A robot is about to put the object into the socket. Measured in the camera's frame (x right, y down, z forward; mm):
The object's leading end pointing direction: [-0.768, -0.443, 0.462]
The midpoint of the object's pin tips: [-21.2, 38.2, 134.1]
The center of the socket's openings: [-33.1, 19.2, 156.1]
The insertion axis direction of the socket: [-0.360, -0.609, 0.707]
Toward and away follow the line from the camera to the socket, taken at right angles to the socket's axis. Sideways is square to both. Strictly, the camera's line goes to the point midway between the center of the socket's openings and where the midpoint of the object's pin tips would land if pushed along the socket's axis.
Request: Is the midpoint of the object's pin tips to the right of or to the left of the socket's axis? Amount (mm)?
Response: Right, 0.6 mm
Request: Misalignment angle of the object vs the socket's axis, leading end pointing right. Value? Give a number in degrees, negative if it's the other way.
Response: -28.9
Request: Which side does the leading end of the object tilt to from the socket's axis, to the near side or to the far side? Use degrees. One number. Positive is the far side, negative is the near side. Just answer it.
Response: -4.3
